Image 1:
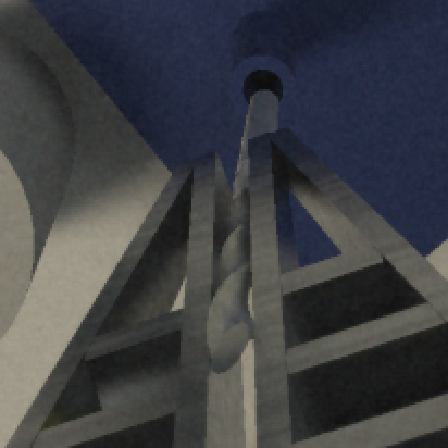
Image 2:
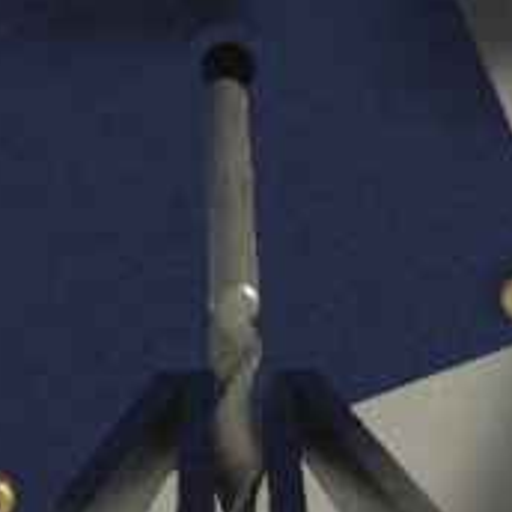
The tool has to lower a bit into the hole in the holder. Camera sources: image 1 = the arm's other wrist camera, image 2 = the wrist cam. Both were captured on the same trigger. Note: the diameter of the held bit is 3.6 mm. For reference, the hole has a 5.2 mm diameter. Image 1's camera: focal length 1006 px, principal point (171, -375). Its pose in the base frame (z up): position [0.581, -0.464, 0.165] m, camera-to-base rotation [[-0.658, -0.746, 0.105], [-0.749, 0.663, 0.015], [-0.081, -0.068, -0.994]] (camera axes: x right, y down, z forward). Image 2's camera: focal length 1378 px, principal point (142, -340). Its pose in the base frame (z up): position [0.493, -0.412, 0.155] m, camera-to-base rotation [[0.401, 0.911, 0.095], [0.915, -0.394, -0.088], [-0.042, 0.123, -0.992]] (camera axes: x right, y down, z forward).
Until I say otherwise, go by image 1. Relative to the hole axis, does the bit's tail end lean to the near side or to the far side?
Near side
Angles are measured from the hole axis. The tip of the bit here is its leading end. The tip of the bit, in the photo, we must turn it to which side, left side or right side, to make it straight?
left
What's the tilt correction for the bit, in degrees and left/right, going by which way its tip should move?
3° left
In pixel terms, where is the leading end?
(264, 104)
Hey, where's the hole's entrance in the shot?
(262, 90)
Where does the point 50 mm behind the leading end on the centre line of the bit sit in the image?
(239, 285)
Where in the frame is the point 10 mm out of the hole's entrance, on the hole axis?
(263, 123)
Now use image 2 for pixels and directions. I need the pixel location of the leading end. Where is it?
(225, 94)
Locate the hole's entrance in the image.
(227, 68)
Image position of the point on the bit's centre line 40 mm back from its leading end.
(240, 463)
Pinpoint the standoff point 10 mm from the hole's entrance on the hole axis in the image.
(229, 117)
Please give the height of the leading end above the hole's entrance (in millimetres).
5.1 mm
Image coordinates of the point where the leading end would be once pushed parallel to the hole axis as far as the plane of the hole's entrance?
(224, 70)
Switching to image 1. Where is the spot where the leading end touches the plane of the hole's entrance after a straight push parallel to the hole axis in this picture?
(264, 88)
